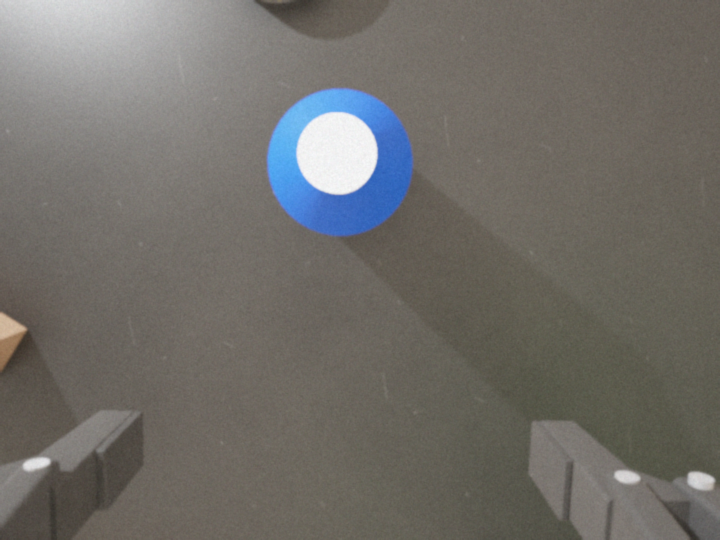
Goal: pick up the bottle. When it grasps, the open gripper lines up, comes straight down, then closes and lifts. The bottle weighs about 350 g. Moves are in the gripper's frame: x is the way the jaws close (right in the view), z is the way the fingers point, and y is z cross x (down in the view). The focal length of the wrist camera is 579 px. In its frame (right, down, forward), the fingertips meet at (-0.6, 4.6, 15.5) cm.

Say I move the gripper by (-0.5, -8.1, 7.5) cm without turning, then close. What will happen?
It's held firmly, and lifts cleanly.
